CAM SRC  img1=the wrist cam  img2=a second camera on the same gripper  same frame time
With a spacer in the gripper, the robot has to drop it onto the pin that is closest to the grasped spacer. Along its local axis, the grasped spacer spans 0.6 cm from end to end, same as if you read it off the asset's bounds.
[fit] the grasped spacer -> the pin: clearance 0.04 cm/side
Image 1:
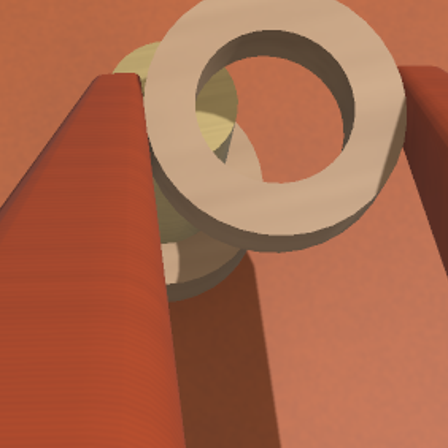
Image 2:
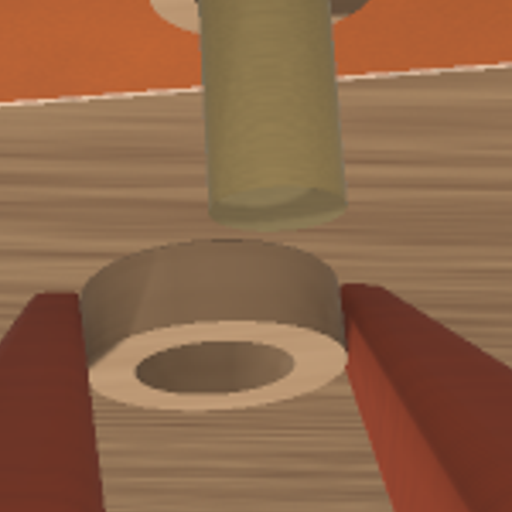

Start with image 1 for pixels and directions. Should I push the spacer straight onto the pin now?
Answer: No. Swing the spacer's rear end 6 degrees farther from the camera, pivoting on its leading end. Shift the spacer 8.2 mm left and 4.3 mm farther from the camera. Then slide it straight on.
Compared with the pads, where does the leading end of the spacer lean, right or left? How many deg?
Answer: 0 degrees
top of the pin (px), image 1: [171, 100]
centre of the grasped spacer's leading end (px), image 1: [267, 128]
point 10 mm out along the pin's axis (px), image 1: [178, 52]
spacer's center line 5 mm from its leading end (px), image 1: [273, 110]
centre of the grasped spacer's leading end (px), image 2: [207, 290]
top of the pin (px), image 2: [277, 209]
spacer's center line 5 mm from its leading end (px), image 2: [212, 350]
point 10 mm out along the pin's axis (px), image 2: [285, 326]
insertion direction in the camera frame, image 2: [0.00, -0.92, 0.39]
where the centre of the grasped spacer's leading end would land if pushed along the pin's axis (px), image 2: [202, 184]
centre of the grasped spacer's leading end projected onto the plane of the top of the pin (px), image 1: [256, 167]
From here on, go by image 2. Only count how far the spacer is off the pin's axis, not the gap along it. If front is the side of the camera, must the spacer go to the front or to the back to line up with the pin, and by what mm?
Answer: To the back, 7.0 mm.
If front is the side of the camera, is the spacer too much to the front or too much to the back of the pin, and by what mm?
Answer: Too much to the front, 7.0 mm.
